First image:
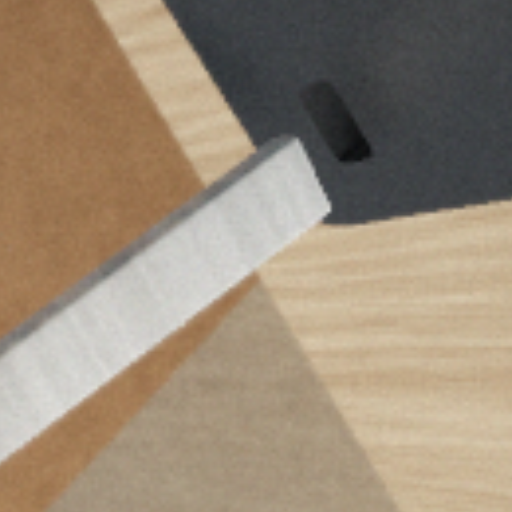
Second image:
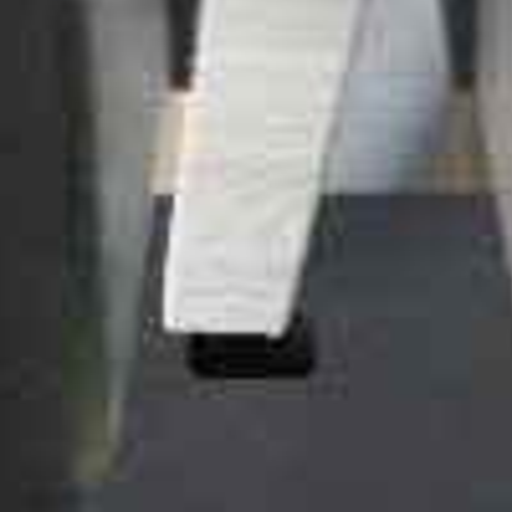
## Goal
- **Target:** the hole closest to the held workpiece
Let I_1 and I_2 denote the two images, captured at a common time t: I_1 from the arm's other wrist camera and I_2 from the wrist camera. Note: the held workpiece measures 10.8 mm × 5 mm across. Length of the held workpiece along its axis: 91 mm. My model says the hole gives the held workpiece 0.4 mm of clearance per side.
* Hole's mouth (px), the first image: (334, 123)
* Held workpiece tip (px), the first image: (300, 175)
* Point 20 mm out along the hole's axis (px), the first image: (235, 227)
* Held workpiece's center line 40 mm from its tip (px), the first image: (49, 362)
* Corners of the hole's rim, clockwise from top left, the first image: (293, 89), (329, 78), (376, 157), (339, 165)
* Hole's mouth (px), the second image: (252, 344)
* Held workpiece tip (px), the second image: (226, 304)
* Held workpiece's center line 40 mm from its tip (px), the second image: (271, 54)
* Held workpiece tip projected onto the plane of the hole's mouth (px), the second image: (229, 329)
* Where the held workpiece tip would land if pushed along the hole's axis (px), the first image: (334, 139)
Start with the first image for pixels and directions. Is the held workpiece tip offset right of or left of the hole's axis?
Right
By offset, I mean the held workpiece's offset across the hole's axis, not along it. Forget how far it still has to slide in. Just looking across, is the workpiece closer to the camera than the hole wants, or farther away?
farther away
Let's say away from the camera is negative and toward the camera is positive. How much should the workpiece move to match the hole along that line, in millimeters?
+2.1 mm
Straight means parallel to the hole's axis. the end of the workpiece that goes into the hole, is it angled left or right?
right
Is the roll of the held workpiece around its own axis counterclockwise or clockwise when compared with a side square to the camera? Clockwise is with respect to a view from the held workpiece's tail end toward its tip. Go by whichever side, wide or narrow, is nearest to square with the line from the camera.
Clockwise
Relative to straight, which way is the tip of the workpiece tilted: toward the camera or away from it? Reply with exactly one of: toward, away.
toward
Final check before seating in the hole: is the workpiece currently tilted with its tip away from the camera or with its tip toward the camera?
It is tilted with its tip 4° toward the camera.
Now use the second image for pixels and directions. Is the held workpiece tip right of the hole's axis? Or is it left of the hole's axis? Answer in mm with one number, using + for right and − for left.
-1.9
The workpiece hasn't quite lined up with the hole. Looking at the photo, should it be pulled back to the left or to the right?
It should be pulled back to the right.
